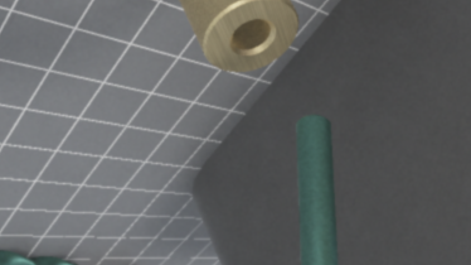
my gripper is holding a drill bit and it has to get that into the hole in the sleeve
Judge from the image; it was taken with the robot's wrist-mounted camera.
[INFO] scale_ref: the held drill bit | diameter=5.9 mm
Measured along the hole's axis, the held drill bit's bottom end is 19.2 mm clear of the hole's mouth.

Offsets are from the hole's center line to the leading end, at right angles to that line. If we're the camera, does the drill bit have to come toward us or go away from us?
toward us
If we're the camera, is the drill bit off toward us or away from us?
away from us
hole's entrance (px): (252, 37)
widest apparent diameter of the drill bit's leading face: 28 px
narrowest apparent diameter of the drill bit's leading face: 15 px
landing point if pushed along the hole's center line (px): (269, 36)
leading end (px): (313, 121)
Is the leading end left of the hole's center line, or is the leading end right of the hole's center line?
right
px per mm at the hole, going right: 5.7
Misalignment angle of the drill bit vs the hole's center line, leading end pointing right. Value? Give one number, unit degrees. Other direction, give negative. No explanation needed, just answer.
22
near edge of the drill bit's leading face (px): (310, 114)
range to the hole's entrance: 12.6 cm
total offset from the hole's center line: 3.1 mm
